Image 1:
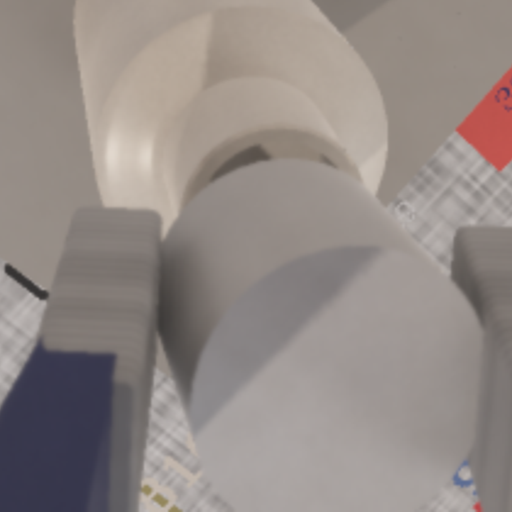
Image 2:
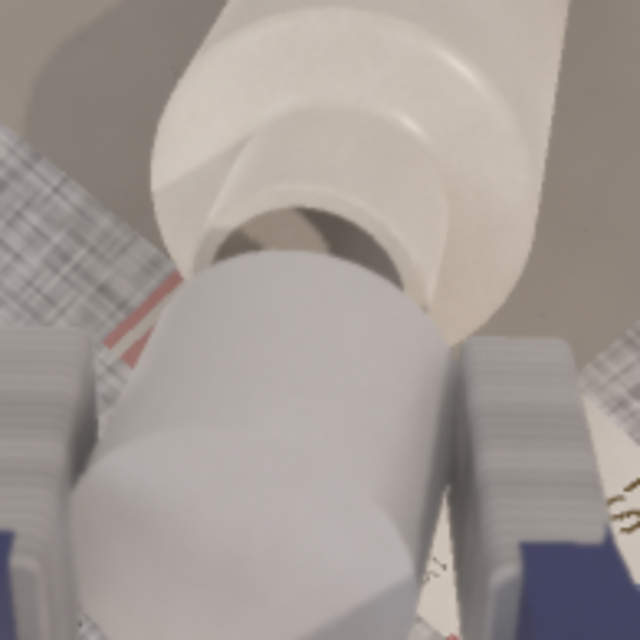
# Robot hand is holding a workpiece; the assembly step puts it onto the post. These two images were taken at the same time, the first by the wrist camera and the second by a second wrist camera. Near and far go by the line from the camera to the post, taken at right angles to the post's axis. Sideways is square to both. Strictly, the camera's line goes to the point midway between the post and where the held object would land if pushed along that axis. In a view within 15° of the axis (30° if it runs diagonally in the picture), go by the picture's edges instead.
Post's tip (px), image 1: (274, 215)
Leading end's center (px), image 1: (278, 281)
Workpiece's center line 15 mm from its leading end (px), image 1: (315, 346)
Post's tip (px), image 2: (305, 299)
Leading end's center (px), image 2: (305, 388)
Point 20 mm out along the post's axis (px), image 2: (264, 414)
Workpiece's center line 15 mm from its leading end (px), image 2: (265, 497)
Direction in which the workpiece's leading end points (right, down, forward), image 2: [0.19, -0.64, 0.74]
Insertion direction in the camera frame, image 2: [0.16, -0.59, 0.79]
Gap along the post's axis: 15.8 mm
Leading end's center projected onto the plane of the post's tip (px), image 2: (334, 299)
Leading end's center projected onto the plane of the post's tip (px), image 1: (251, 219)
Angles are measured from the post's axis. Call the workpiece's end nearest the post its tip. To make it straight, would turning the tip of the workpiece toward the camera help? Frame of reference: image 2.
No
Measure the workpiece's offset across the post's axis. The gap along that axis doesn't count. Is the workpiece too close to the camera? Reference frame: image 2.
Yes.
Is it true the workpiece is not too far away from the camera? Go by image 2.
Yes
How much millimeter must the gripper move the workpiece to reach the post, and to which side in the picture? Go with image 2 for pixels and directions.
2.6 mm to the left
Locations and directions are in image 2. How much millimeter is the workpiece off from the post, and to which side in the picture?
2.6 mm to the right
